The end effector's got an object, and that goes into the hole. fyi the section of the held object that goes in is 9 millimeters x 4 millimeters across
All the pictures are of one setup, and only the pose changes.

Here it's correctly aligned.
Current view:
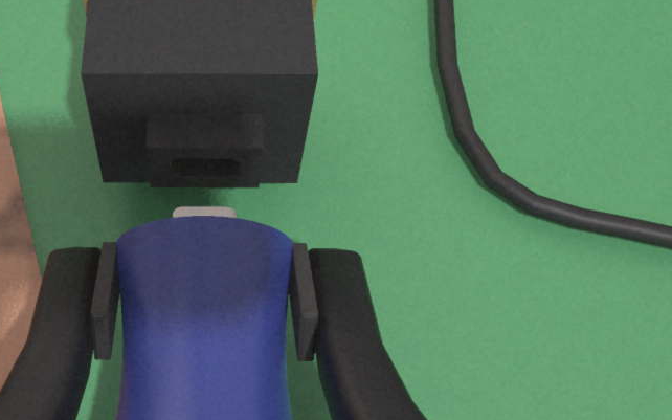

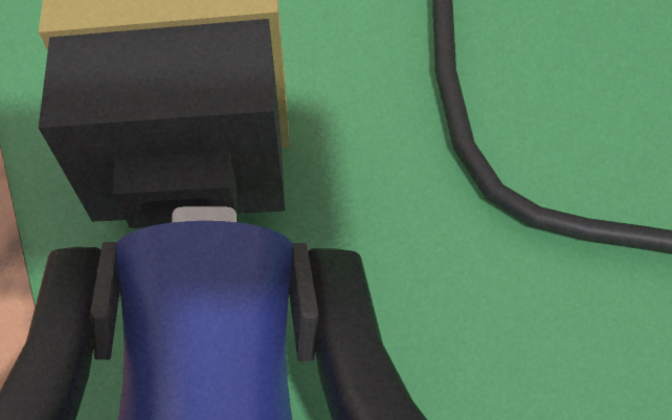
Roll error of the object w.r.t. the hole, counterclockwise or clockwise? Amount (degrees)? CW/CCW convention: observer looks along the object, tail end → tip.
8 deg clockwise
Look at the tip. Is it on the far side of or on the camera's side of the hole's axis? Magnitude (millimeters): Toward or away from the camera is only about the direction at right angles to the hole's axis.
3 mm to the camera's side
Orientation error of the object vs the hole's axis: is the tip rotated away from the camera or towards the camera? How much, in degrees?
2 deg towards
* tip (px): (204, 212)
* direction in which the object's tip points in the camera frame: [0.00, -0.87, 0.50]

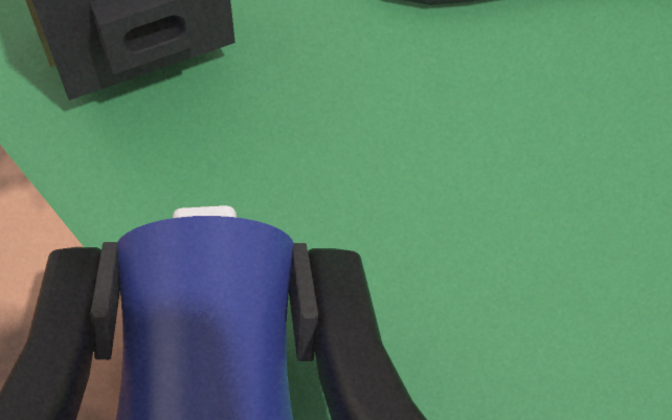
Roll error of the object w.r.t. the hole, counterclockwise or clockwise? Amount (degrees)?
2 deg counterclockwise
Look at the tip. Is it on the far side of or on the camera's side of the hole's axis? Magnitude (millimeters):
3 mm to the far side
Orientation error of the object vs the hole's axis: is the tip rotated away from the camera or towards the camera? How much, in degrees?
2 deg towards
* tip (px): (204, 213)
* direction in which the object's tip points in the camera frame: [0.01, -0.84, 0.55]

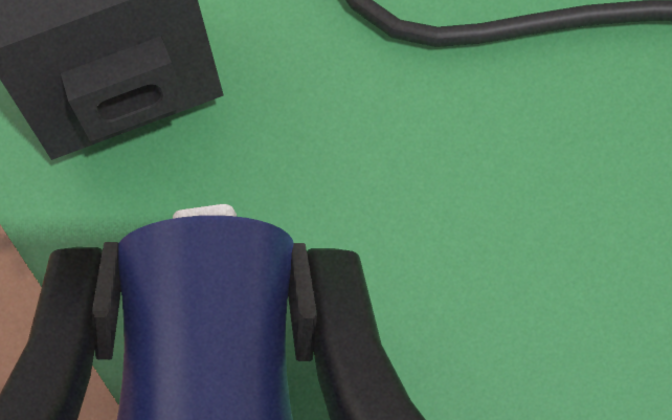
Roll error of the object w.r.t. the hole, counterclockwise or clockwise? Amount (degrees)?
7 deg counterclockwise
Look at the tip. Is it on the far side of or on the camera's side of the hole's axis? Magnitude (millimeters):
1 mm to the far side
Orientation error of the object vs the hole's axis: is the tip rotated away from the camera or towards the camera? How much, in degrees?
1 deg towards
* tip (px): (204, 213)
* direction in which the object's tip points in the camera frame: [0.01, -0.84, 0.55]

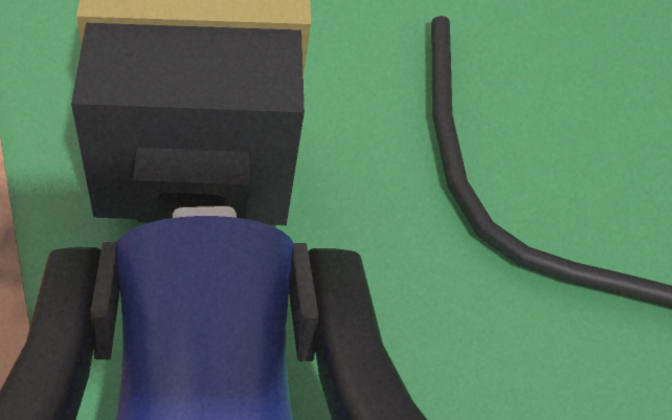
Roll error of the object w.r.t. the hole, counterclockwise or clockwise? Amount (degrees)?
4 deg counterclockwise
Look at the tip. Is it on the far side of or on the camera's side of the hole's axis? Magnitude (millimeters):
3 mm to the camera's side
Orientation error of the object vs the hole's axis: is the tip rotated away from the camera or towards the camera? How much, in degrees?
4 deg towards
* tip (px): (204, 213)
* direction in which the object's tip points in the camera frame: [0.01, -0.84, 0.55]

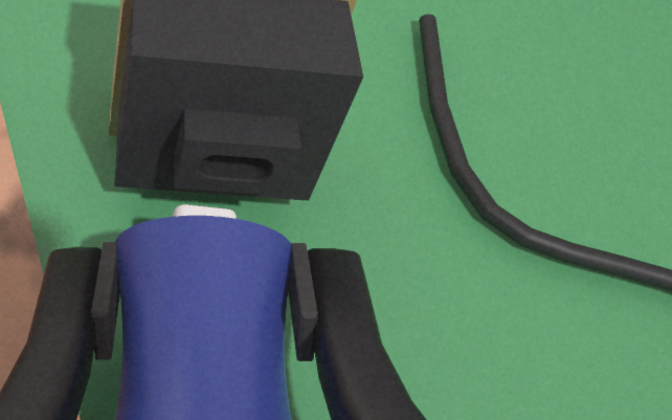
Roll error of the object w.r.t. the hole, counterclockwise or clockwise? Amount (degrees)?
3 deg clockwise
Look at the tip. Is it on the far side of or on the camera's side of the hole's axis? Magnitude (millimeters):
2 mm to the far side
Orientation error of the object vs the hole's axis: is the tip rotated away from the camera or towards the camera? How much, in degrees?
7 deg towards
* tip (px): (204, 213)
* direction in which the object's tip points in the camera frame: [0.01, -0.84, 0.55]

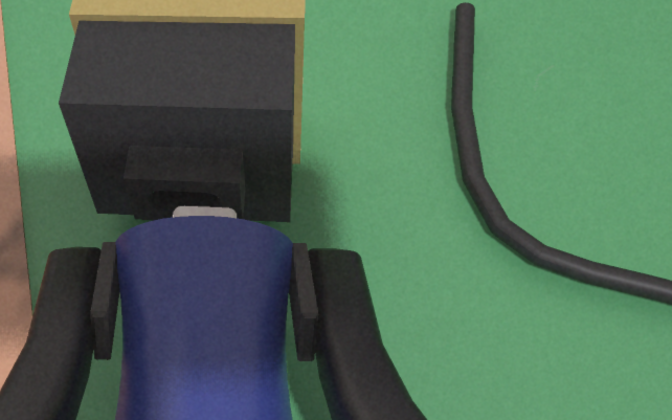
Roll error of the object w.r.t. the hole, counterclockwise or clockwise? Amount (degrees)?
9 deg clockwise
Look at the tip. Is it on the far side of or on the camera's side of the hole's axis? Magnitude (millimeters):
3 mm to the camera's side
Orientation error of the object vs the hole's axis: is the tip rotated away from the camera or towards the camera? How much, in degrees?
2 deg towards
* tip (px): (204, 213)
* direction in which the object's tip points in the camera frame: [0.01, -0.84, 0.55]

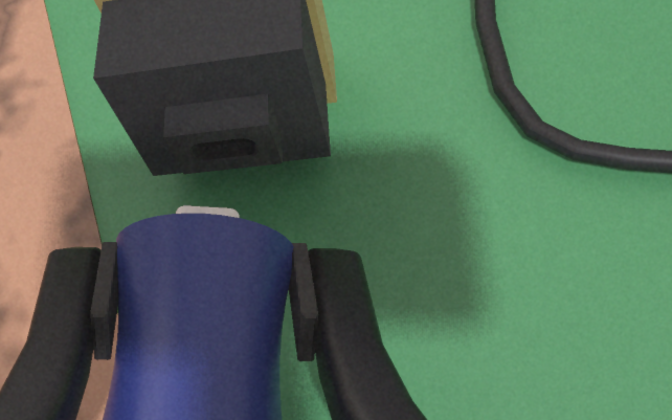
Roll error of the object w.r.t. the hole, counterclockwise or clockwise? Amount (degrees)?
15 deg clockwise
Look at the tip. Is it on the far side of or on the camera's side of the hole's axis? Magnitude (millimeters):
7 mm to the camera's side
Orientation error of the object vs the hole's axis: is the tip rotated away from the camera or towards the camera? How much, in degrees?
1 deg away
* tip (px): (207, 213)
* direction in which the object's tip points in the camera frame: [0.07, -0.82, 0.57]
